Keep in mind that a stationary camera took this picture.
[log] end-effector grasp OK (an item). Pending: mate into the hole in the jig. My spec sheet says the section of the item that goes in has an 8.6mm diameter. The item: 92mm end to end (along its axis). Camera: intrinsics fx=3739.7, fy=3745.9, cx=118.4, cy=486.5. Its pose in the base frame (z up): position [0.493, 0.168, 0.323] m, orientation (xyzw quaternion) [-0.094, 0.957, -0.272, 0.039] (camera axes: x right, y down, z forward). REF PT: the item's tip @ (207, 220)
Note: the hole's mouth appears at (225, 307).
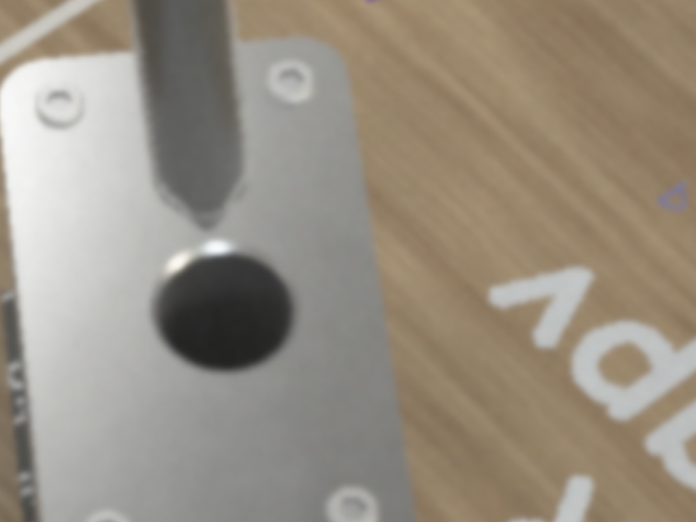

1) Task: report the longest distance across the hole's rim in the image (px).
136

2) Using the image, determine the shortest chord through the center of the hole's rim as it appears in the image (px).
118

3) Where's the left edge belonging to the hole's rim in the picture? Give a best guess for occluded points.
(157, 306)

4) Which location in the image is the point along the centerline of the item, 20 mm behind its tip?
(191, 90)

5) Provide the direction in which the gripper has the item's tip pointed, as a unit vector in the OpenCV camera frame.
[0.09, 0.47, 0.88]

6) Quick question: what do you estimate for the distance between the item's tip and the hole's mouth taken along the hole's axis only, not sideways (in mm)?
13

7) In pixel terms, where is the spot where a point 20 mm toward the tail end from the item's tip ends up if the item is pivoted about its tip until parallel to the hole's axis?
(209, 93)

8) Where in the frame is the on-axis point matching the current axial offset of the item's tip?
(227, 230)

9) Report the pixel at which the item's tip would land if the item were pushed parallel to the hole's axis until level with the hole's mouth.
(206, 297)

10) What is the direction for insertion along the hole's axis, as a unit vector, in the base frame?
[0.03, -0.08, -1.00]

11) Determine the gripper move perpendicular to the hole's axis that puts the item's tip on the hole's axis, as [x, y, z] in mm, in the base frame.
[-1.9, 0.7, -0.1]

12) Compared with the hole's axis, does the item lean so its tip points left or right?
right

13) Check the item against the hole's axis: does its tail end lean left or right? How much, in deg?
4 degrees left

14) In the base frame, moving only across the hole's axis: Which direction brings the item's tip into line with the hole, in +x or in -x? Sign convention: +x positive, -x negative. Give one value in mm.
-2

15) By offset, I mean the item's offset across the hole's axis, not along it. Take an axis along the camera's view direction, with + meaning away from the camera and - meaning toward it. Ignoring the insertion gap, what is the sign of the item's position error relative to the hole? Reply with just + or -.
+

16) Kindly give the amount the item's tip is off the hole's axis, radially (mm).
2

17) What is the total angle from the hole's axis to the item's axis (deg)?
4
